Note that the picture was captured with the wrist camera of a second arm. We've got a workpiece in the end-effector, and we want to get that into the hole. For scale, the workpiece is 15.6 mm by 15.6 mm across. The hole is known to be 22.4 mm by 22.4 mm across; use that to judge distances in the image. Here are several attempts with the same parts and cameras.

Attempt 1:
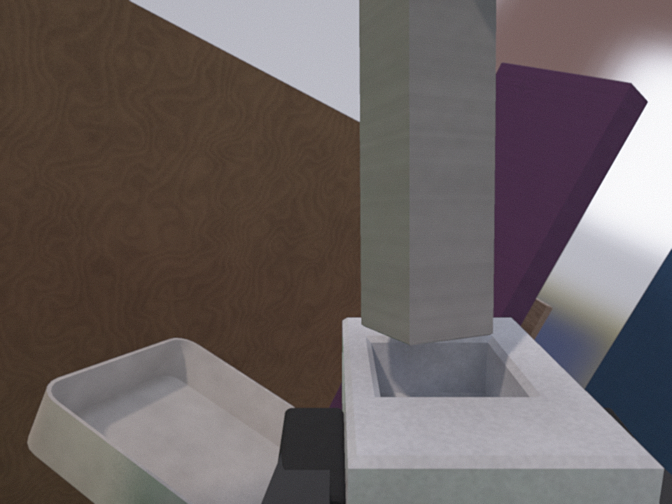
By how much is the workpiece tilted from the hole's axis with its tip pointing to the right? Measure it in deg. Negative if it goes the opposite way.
2
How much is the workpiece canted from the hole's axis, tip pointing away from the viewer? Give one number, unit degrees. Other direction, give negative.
-8
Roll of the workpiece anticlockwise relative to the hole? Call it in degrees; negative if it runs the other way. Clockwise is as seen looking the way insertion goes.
24

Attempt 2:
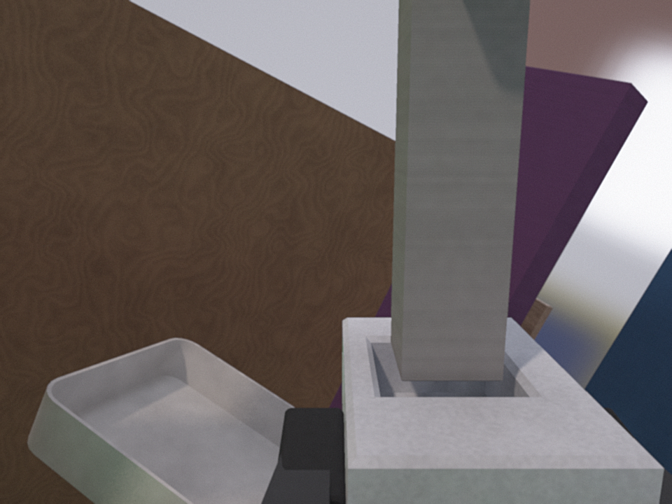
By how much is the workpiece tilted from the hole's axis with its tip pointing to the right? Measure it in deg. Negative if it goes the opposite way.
0
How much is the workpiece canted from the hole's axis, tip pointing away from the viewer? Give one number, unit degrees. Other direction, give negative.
0
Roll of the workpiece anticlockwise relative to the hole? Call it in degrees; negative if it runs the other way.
0

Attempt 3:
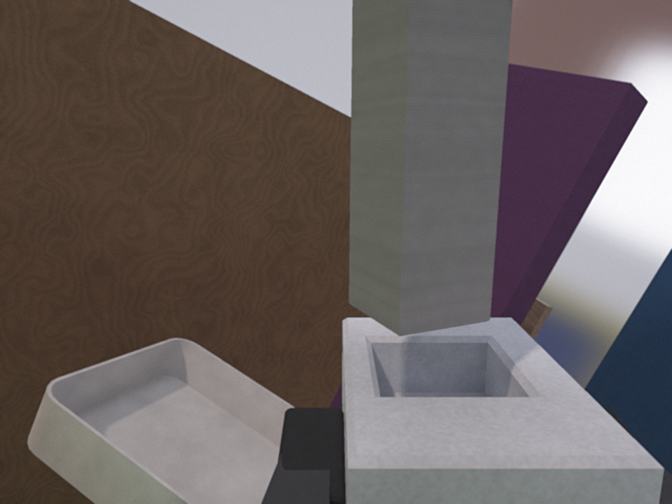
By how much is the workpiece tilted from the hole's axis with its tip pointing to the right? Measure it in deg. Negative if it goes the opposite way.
0
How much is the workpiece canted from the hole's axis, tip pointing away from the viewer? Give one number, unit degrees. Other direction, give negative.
0
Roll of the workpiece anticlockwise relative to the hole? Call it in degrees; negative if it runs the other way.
24

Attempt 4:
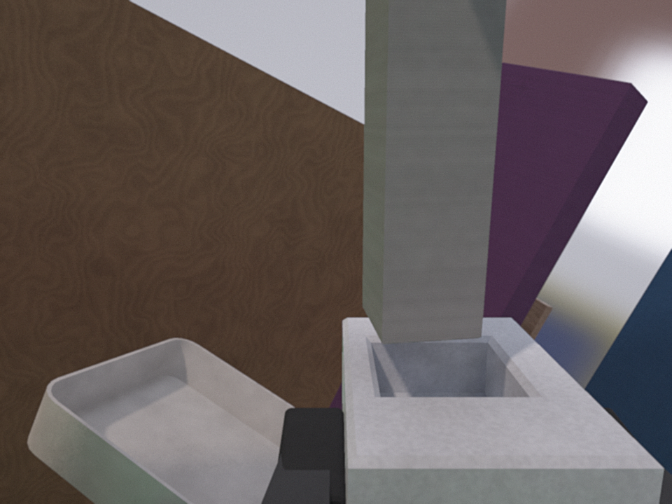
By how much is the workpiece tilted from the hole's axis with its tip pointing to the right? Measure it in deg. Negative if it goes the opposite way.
0
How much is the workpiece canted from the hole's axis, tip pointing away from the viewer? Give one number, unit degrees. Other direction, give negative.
3
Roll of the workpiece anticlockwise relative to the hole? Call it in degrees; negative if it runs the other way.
8

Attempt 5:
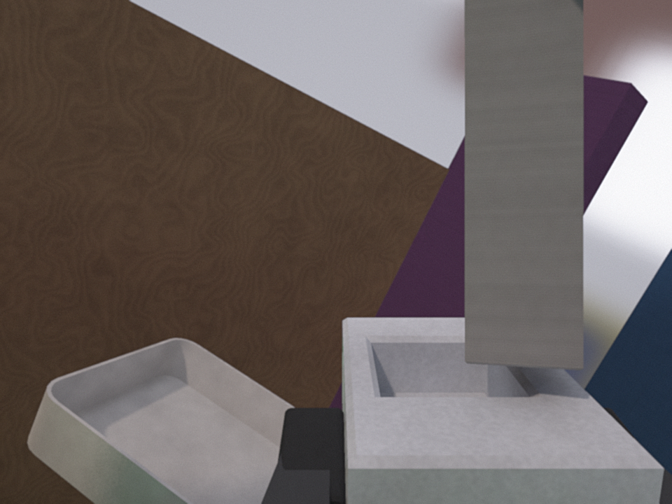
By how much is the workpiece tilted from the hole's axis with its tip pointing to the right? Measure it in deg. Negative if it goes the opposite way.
3
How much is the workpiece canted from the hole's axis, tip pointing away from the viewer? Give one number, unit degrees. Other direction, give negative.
-11
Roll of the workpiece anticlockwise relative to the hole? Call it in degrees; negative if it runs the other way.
-17

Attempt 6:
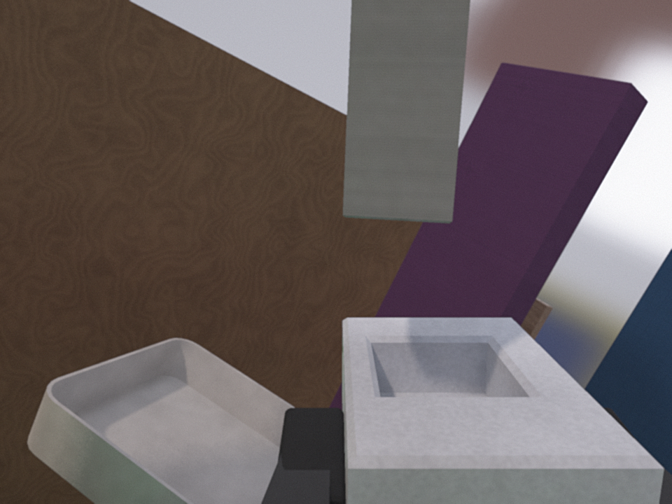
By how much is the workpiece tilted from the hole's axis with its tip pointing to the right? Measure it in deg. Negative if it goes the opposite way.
-2
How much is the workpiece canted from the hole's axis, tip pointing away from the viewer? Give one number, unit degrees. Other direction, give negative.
-1
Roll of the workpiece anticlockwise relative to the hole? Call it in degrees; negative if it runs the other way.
-9

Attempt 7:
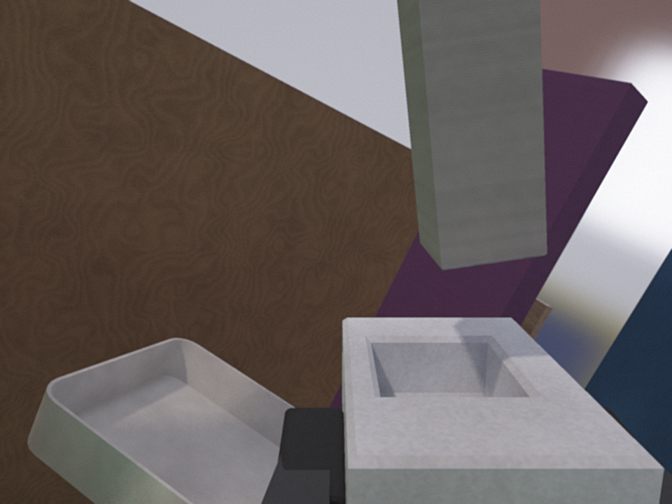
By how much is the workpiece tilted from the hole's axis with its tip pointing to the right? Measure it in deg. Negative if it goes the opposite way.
7
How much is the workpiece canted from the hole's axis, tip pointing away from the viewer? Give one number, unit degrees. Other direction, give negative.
5
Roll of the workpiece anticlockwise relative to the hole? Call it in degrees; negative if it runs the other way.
2

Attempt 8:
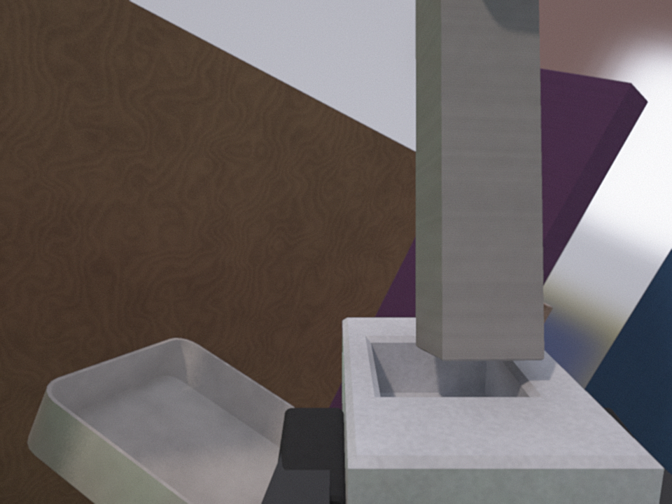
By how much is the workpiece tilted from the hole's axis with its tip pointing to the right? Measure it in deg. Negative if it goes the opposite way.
3
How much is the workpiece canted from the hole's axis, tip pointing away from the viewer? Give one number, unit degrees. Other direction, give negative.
-15
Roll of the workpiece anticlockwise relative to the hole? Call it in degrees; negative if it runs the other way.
5
